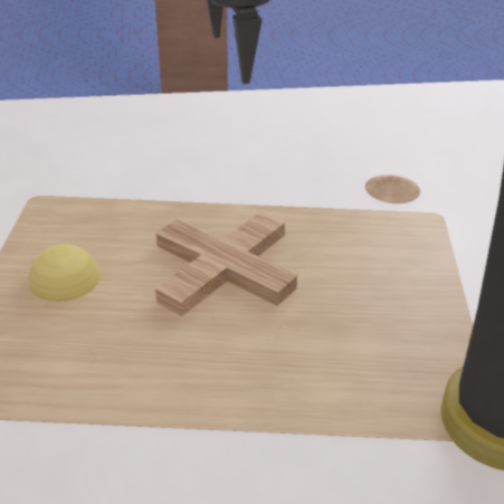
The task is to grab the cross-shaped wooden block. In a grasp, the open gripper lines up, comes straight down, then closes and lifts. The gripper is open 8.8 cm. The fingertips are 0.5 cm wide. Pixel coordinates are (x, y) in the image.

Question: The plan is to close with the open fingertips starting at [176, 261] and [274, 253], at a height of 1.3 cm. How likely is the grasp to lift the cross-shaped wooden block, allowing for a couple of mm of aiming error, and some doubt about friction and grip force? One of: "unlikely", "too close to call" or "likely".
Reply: likely
